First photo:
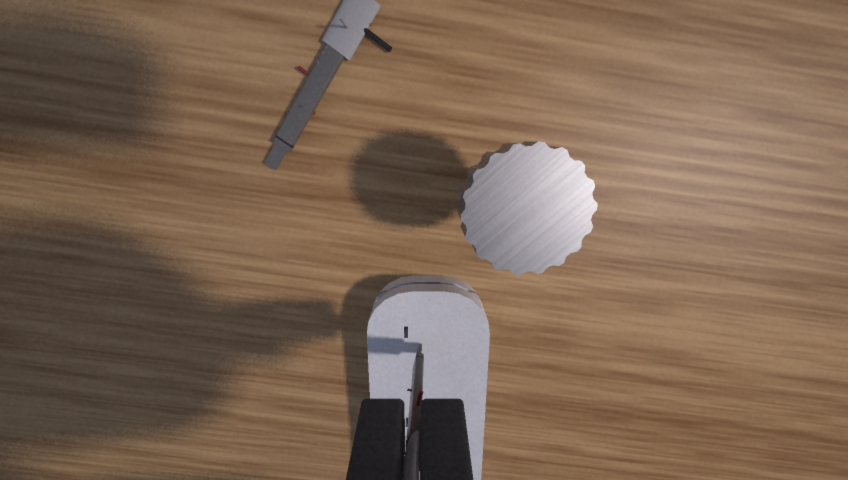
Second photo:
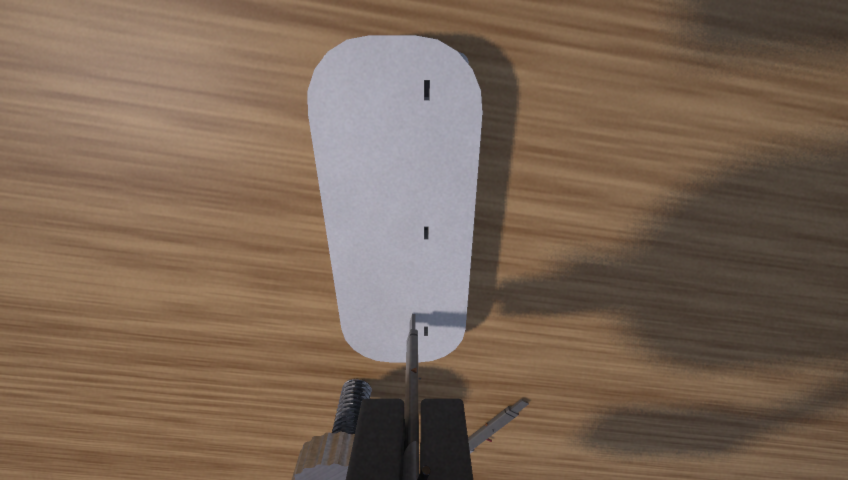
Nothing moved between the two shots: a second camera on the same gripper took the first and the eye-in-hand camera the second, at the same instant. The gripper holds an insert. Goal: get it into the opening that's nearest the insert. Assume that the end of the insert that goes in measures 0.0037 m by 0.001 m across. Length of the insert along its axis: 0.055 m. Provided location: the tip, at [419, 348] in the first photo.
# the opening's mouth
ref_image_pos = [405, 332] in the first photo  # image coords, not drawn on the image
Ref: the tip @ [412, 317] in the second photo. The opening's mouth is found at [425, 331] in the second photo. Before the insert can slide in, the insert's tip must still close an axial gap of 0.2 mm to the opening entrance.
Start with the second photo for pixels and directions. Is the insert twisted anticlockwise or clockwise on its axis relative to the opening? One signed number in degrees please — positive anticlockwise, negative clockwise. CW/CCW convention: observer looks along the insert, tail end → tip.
-13

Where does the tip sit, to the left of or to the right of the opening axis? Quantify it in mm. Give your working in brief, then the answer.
Tip at [412, 317], opening at [425, 331]
Gap along the axis ≈ 0.2 mm
Pushed straight in, it lands at [412, 317]
Its miss has a component of 13.8 px to the left
Scale that way ≈ 3.23 px/mm
Offset = 13.8 / 3.23 = 4.3 mm
So: left, 4.3 mm

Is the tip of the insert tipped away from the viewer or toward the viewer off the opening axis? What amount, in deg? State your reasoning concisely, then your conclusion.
If it were straight, the insert would be seen about 42° from end-on
It's seen about 45° from end-on
Its tail end leans 45 - 42 = 3° away from the viewer, so its tip points toward the viewer
So: toward, 3°

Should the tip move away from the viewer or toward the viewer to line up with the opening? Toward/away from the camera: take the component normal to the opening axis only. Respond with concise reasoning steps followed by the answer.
The second photo: tip at [412, 317], opening at [425, 331]
The first photo: tip at [419, 348], opening at [405, 332]
Let g be the gap along the axis, d the offset away from the second photo's camera, and s the offset to the right in the second photo
s ≈ -4.3 mm
In the second photo it looks -3.9 mm out along the axis: 0.69 g + 0.72 d + 0.02 s = -3.9
In the first photo it looks 4.6 mm out along the axis: 0.52 g - 0.85 d + 0.07 s = 4.6
Solving: g = 0.3 mm, d = -5.6 mm
So: away

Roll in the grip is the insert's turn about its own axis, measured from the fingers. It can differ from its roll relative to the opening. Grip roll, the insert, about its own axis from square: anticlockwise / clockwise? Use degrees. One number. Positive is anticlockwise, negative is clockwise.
-13

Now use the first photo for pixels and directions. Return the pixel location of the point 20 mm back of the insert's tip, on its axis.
[416, 389]

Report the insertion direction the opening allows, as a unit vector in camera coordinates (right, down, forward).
[0.00, -0.28, 0.96]

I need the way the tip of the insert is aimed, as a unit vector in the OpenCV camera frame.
[0.02, -0.23, 0.97]

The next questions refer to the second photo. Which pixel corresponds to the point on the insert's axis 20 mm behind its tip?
[411, 374]

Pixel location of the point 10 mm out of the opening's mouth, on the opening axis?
[426, 356]

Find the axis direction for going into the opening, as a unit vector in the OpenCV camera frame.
[0.00, -0.49, 0.87]

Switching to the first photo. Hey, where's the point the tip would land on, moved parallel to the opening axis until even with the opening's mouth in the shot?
[419, 348]
